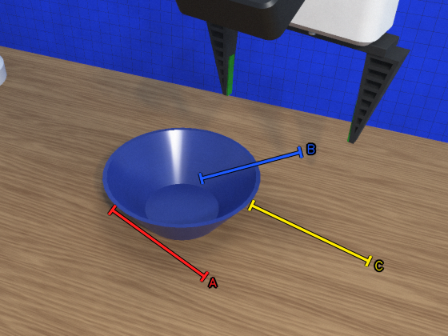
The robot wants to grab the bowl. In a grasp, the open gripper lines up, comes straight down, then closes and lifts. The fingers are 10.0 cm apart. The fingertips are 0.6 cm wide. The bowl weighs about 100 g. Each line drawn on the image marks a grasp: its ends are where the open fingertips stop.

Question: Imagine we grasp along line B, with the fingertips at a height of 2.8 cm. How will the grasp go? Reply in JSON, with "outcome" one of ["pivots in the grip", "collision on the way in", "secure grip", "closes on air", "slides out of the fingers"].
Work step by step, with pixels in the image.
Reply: Open fingertips: [201, 178] and [300, 152]
Way in: clear.
The fingers overlap it by 1.6 cm from their tips.
Width at the pads: 1.5 cm
Once gripped, the pads press on it about 25° from head-on.
Weight: about 100 g
Center of mass: [182, 194], 5.7 cm horizontally from the middle of where it's gripped
That's more twist than the pads can resist.
Answer: {"outcome": "pivots in the grip"}
